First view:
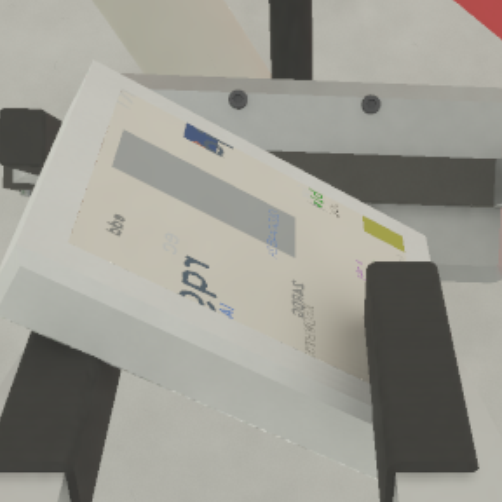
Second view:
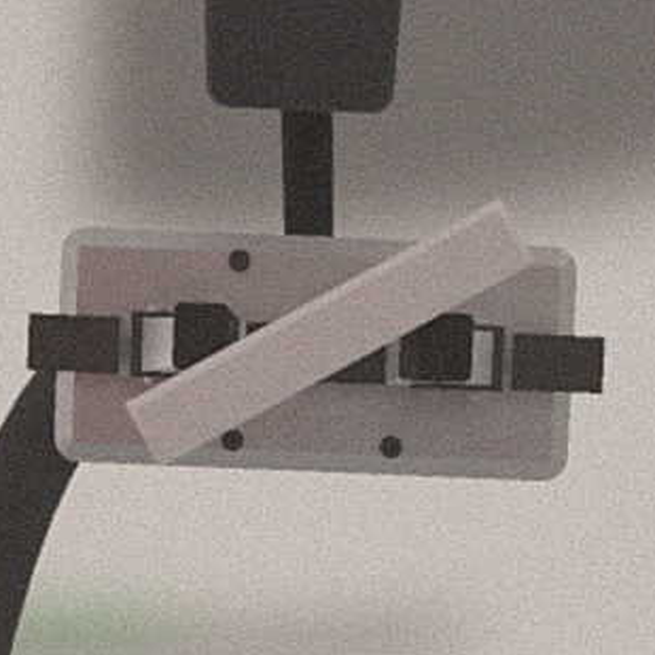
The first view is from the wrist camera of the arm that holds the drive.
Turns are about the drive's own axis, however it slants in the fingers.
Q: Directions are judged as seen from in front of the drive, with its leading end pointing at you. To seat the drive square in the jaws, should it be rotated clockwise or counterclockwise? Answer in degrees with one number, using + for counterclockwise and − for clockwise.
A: -31
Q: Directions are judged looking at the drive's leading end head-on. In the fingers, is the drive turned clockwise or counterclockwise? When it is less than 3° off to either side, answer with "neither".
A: counterclockwise
